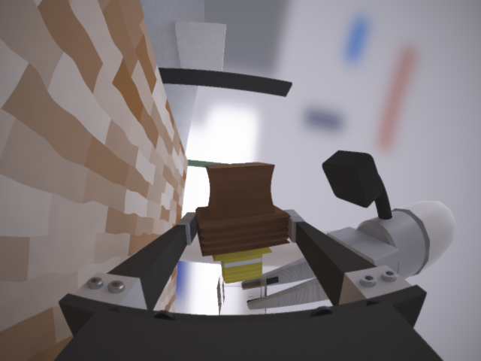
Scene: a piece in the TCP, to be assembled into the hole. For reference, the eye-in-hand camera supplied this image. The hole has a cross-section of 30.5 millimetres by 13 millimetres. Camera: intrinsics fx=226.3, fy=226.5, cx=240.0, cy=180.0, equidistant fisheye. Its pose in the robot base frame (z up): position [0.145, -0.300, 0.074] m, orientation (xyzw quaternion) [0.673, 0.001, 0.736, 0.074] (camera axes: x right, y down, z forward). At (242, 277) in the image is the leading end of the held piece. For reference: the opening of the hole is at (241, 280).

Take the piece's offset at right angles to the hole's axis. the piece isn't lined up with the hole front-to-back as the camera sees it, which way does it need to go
back, away from the camera

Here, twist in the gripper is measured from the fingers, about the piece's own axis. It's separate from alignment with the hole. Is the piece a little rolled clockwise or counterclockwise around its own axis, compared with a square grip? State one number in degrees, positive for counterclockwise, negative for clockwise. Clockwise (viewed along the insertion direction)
+14

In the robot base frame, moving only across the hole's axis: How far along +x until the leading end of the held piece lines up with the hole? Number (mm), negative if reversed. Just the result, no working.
+4.7

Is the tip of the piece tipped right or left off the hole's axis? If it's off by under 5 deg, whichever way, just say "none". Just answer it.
none

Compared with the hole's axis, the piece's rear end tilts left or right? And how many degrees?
left, 1 deg

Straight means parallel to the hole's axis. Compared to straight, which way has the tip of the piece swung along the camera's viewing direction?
Away from the camera

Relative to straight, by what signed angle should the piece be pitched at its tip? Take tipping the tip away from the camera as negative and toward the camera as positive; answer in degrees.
+2°

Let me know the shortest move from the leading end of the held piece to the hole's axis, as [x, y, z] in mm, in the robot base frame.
[4.7, 0.0, 0.2]

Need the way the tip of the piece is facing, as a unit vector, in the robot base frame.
[0.03, -0.99, 0.15]

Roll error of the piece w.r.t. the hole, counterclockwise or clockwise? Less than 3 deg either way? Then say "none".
counterclockwise

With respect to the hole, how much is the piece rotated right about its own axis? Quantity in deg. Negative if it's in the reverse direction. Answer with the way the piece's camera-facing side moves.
+16

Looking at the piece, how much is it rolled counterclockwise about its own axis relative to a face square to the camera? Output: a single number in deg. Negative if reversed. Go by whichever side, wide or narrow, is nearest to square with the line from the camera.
+14
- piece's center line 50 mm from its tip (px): (239, 215)
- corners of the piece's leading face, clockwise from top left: (222, 276), (257, 270), (261, 277), (225, 283)
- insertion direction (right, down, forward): [0.02, 0.99, 0.11]
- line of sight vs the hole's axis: 58 deg
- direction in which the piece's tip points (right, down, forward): [0.04, 0.99, 0.14]
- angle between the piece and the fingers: 88 deg
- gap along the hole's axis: 6.3 mm
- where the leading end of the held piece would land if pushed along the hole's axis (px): (242, 283)
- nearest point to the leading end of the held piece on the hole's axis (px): (241, 274)
